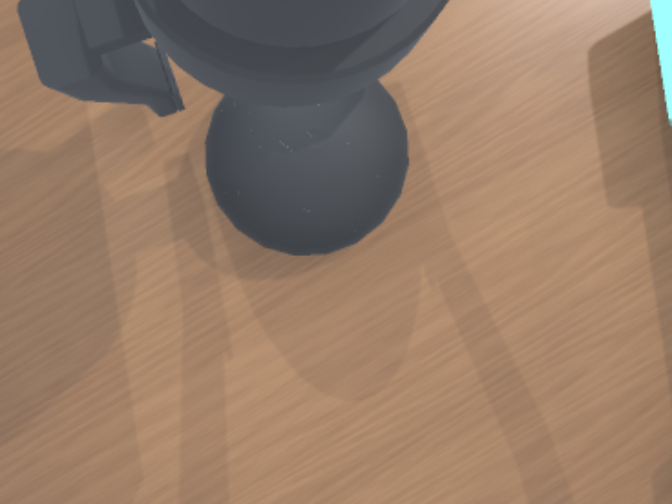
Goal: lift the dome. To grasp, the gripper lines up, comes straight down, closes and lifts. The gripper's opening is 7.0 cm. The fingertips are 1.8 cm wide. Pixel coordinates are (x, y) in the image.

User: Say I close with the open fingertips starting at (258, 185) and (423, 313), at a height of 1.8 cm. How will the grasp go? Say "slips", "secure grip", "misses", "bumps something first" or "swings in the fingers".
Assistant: bumps something first
